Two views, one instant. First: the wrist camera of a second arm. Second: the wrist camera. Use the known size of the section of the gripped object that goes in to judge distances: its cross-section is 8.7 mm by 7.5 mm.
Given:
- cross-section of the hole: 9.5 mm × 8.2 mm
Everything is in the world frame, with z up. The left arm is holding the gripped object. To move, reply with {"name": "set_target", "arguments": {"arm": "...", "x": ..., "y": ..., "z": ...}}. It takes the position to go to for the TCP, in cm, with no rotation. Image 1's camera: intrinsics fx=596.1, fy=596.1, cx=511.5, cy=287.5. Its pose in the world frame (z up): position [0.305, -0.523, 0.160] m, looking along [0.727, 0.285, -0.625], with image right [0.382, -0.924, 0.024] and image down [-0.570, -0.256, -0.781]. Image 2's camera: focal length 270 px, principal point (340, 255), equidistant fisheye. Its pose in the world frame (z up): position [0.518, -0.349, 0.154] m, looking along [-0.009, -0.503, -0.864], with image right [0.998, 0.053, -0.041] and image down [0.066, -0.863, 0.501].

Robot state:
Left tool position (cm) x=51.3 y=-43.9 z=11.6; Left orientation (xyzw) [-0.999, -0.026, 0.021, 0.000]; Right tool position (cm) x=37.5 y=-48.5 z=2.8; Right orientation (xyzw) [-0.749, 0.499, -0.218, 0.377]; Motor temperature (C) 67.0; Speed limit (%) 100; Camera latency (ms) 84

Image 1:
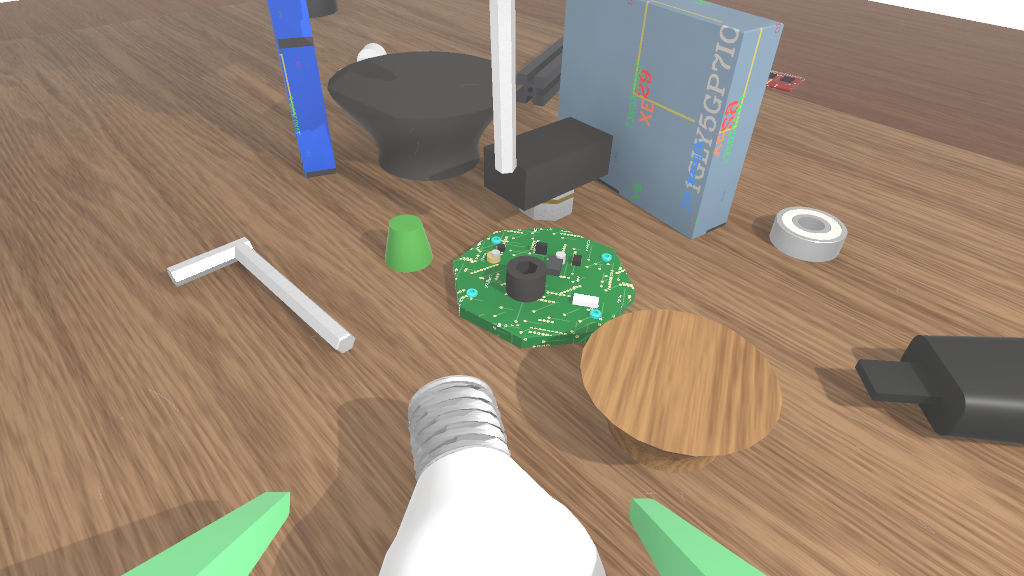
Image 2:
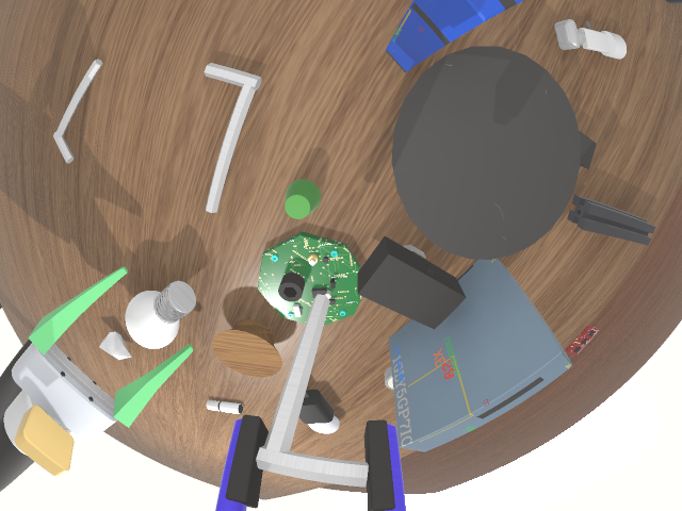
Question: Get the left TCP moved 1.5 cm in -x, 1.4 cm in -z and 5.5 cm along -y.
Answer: {"name": "set_target", "arguments": {"arm": "left", "x": 49.8, "y": -49.4, "z": 10.2}}
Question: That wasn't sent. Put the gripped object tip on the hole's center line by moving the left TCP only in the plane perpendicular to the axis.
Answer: {"name": "set_target", "arguments": {"arm": "left", "x": 48.9, "y": -45.8, "z": 11.6}}
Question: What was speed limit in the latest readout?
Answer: 100%
